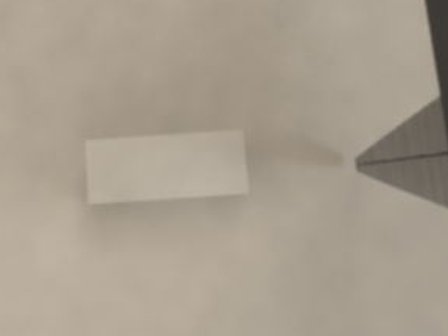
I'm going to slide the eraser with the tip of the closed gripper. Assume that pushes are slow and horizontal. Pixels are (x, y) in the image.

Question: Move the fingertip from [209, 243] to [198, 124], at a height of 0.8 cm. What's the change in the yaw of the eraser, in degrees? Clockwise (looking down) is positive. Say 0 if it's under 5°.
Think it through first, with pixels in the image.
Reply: In the image, it goes mostly up.
The center of mass is at [165, 167].
The push's line passes right of the center of mass.
Pushing up, right of the center of mass, turns it counterclockwise.
Answer: -47
